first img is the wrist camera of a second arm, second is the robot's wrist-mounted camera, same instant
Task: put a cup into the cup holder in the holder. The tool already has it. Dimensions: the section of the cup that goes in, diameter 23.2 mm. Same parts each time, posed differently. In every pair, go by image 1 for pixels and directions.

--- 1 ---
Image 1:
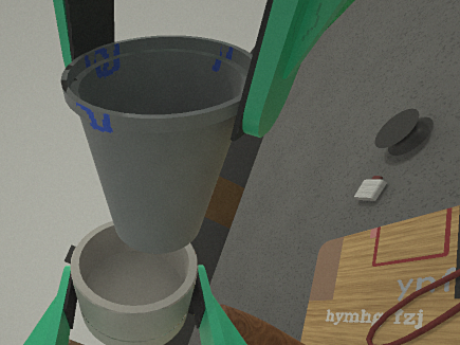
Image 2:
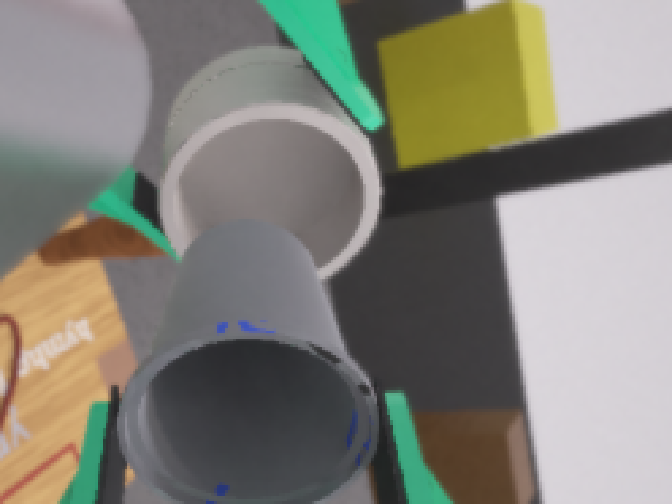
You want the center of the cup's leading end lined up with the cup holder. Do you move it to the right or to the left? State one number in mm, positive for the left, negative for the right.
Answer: +6.2
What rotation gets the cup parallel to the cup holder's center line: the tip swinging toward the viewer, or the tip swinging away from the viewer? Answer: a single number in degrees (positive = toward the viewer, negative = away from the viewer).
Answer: +5
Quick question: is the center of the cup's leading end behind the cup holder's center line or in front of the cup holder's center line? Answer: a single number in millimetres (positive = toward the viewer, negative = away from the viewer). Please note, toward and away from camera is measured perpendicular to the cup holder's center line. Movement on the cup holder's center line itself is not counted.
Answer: -0.9

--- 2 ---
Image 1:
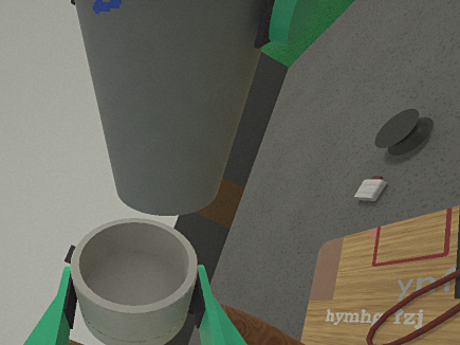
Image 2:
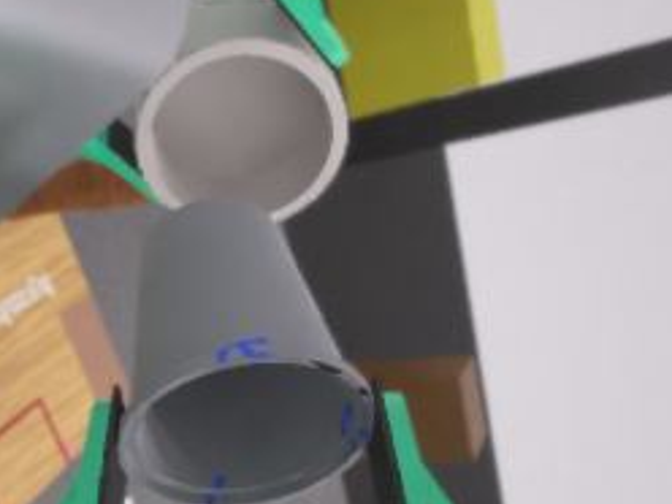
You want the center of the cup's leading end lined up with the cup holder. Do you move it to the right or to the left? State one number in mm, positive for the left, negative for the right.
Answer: +7.7
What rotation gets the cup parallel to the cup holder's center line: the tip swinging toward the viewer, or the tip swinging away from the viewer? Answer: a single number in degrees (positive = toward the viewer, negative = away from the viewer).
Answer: -4
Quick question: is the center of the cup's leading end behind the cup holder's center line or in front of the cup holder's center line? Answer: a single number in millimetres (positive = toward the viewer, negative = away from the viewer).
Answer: +1.4

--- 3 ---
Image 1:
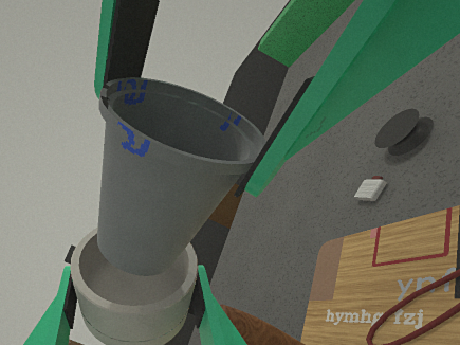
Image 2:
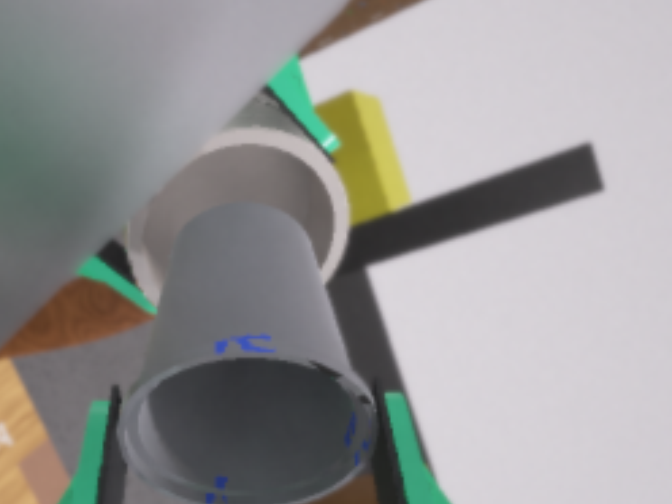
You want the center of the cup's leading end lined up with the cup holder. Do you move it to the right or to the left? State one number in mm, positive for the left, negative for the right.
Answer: +1.0
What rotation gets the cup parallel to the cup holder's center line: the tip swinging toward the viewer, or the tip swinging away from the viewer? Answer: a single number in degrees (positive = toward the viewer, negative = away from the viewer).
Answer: 0
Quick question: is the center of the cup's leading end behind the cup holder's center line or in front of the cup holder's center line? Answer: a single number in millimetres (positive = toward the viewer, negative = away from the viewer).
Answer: +1.2
